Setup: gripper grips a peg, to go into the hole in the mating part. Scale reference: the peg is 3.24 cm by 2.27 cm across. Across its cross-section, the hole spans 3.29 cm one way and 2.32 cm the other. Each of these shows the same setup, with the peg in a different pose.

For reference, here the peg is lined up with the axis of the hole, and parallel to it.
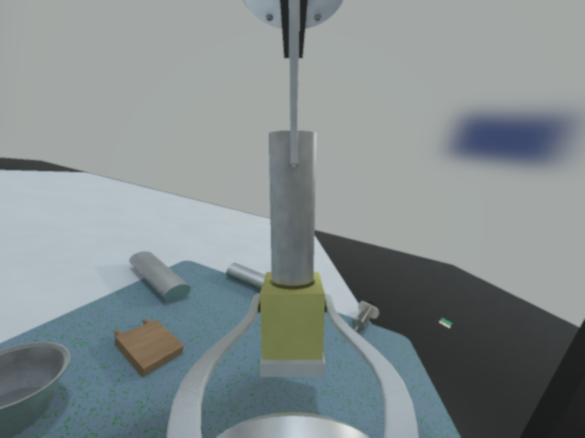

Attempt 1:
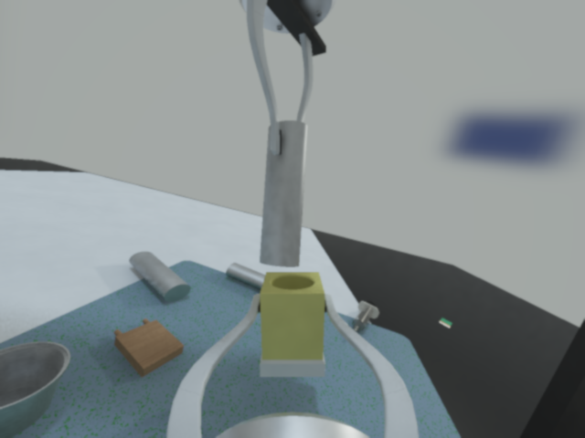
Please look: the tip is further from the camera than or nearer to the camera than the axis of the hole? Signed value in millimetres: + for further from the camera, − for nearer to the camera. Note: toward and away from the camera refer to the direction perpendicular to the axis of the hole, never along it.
+0.5

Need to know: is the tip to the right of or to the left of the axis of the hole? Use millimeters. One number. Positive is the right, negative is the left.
-10.2

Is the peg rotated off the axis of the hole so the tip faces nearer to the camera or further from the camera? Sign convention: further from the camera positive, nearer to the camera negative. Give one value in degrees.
-13.2

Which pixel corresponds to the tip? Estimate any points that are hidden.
(279, 263)

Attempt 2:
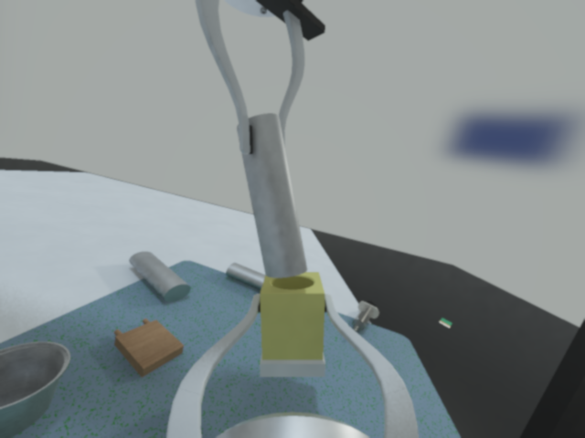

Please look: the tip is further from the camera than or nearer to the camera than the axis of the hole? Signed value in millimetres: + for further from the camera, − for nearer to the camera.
-10.6

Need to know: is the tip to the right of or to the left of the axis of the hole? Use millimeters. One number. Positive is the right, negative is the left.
-4.8

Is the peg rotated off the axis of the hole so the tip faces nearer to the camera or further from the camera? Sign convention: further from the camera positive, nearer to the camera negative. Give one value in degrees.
-7.8

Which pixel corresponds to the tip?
(286, 271)

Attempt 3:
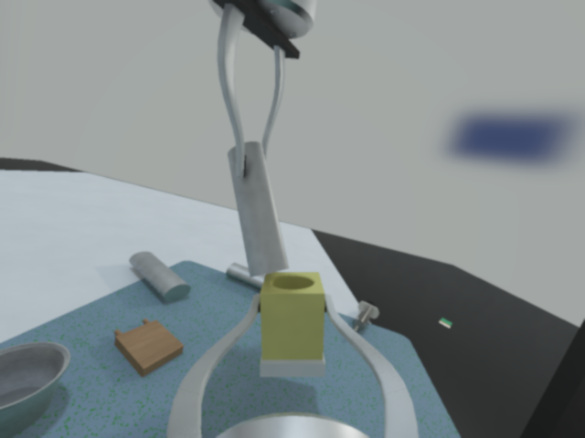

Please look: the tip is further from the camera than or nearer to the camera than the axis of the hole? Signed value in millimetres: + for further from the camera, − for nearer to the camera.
+2.4

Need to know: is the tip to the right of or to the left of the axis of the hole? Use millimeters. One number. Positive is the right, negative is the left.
-17.6

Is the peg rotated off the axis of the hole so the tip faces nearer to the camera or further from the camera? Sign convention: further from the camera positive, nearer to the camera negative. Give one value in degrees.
-22.6

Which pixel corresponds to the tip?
(269, 272)

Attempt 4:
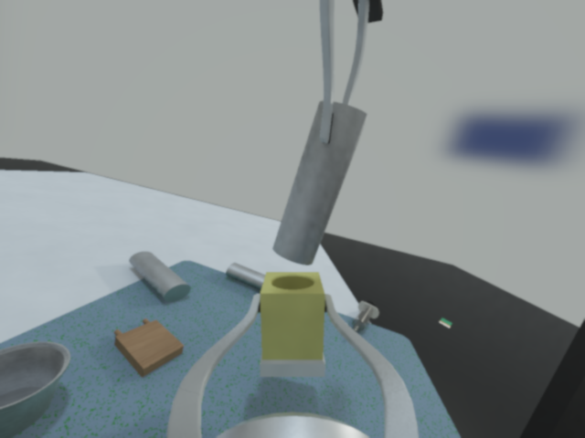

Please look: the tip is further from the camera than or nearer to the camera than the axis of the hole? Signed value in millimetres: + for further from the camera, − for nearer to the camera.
+0.1

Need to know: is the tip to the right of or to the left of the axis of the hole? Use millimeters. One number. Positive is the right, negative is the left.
0.0

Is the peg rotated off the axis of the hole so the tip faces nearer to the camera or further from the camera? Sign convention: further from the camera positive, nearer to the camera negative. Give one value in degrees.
+3.9

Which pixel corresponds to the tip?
(292, 255)

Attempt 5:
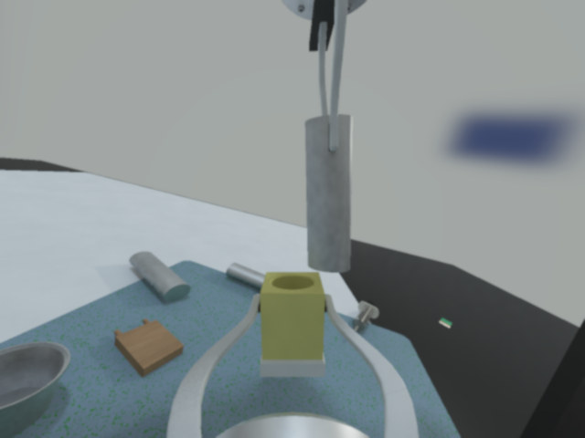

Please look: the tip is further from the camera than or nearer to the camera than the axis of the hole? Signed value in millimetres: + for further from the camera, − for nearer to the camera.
+2.9

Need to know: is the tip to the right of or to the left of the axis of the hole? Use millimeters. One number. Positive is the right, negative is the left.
+27.0

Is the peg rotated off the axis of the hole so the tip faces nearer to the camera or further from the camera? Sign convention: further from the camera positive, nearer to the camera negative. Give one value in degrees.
-1.3

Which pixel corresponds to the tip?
(328, 266)

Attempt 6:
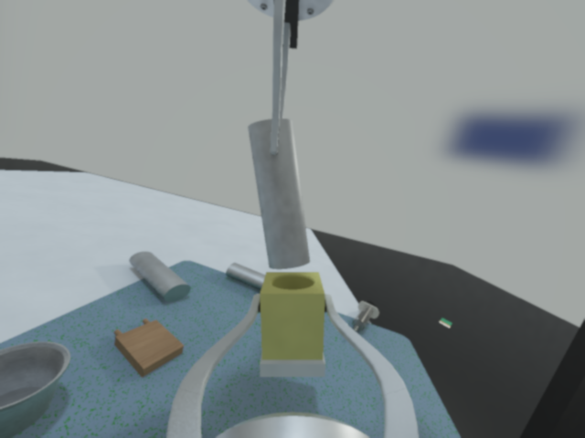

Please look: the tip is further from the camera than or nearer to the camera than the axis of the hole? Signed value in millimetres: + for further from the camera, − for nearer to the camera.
+4.5

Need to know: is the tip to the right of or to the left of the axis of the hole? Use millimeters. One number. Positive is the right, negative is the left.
-2.3

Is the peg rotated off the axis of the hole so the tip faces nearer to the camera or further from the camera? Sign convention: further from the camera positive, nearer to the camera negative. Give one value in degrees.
-4.5

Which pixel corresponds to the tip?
(289, 263)

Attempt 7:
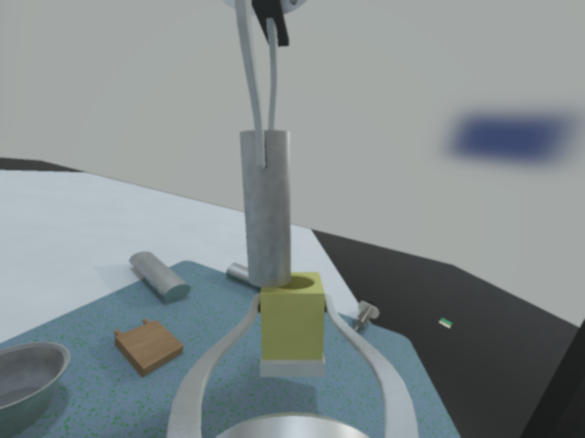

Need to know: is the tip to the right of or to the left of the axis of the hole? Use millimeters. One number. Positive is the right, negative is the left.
-17.2

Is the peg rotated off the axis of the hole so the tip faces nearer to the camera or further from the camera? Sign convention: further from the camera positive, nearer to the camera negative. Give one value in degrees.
+3.4

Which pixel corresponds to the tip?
(270, 279)
